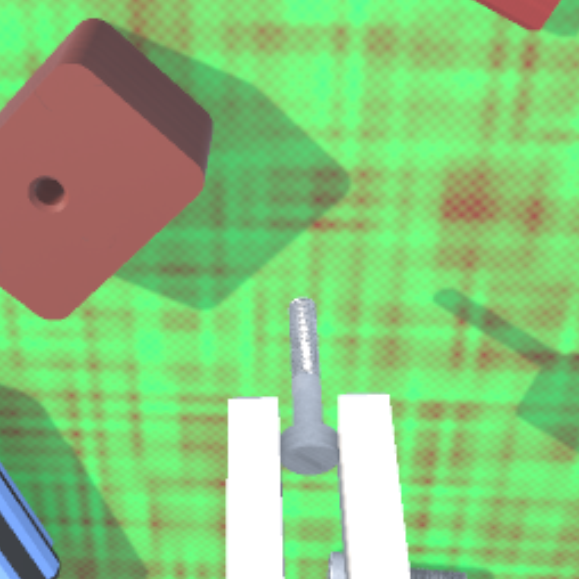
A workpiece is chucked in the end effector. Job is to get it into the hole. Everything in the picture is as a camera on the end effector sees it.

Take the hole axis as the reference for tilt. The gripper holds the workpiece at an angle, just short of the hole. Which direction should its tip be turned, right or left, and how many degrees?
Right, 5 degrees
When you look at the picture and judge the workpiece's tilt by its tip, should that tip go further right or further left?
The tip should go further right.
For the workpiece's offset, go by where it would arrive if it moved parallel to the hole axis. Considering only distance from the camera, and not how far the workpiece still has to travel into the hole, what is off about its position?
It is too far from the camera
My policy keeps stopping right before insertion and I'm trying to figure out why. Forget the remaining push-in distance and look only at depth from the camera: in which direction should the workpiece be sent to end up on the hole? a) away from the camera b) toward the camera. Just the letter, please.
b
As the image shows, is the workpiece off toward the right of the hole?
Yes
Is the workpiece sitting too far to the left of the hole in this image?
No
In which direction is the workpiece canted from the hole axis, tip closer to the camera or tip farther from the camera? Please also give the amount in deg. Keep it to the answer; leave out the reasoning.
14° closer
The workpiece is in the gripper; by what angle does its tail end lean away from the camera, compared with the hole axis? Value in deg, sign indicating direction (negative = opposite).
14
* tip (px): [302, 305]
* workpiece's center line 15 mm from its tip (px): [306, 389]
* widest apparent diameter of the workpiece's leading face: 28 px
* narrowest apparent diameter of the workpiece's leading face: 18 px
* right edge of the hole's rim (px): [63, 197]
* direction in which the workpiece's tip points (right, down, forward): [0.01, -0.74, 0.67]
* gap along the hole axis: 1.9 mm
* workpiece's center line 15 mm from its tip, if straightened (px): [302, 368]
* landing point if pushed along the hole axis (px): [302, 298]
